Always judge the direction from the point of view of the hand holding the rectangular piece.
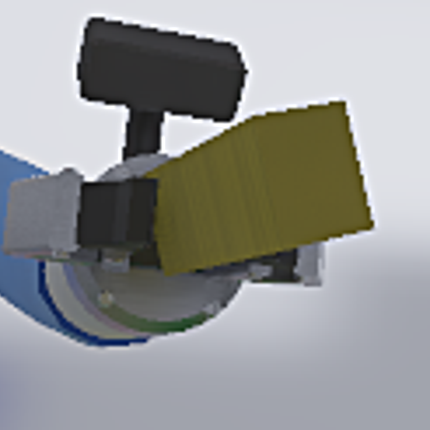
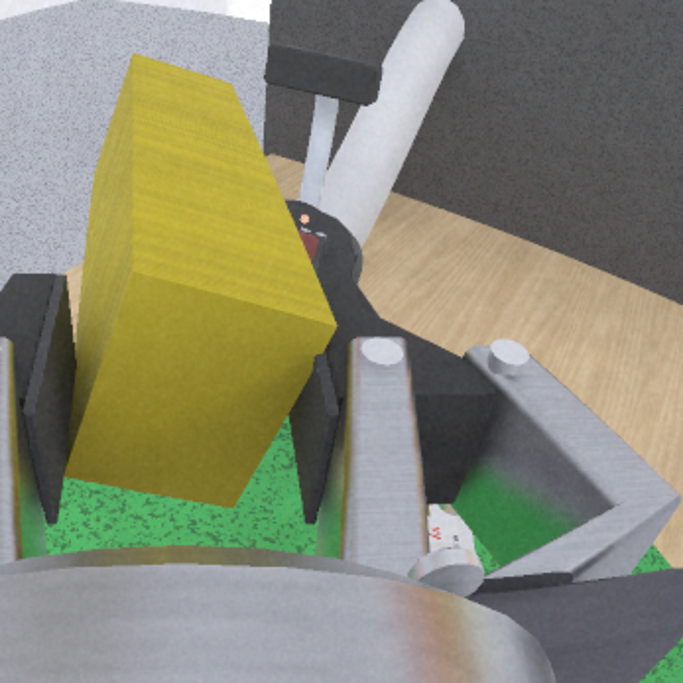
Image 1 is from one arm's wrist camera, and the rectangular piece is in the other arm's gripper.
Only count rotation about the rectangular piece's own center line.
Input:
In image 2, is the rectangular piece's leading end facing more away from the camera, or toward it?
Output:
Away

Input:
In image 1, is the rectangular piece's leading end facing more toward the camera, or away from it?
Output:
Toward

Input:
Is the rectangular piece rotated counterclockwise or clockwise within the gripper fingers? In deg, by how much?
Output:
Clockwise, 19 deg

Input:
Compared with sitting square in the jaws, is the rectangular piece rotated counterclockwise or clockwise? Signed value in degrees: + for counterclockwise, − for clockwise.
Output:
-19
